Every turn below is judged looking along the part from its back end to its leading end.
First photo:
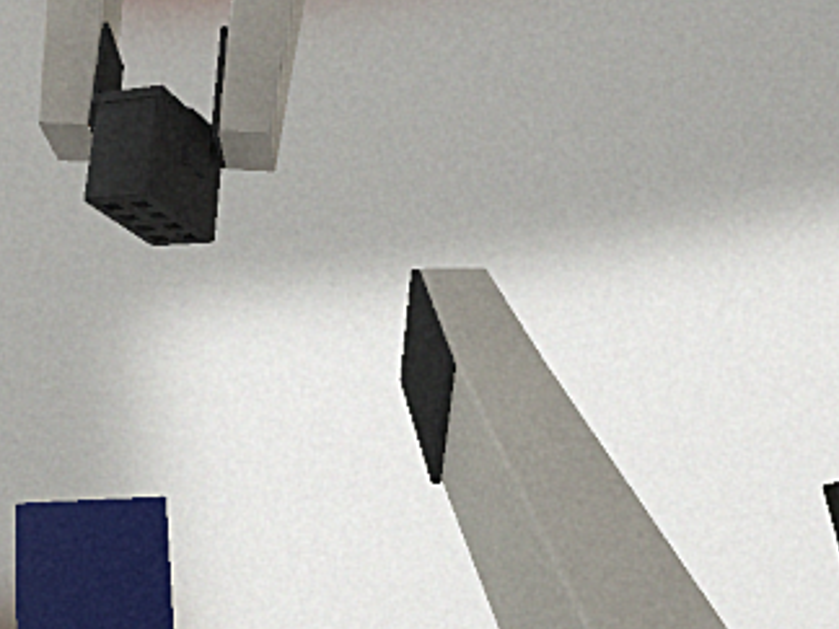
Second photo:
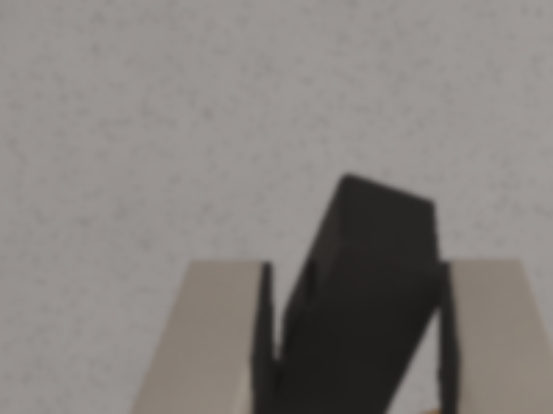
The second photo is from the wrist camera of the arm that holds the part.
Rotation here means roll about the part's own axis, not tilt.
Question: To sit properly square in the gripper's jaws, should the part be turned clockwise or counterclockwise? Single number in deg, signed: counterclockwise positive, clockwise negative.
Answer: +21
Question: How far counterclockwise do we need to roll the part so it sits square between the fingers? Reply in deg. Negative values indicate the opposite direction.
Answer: +21
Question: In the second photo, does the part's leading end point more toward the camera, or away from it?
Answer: Away
